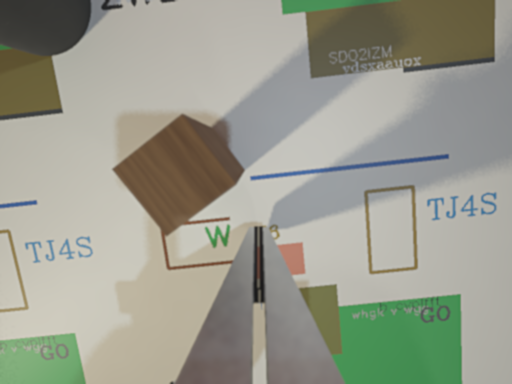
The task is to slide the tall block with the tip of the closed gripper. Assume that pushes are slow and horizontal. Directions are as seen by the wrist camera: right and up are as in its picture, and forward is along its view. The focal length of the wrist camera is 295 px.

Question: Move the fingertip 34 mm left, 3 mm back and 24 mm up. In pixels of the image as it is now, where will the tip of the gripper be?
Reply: (188, 186)

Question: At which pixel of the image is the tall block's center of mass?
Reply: (195, 169)

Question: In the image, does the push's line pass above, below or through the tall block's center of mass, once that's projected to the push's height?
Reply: Below it

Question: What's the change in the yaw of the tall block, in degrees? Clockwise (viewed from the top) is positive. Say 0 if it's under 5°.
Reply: 44
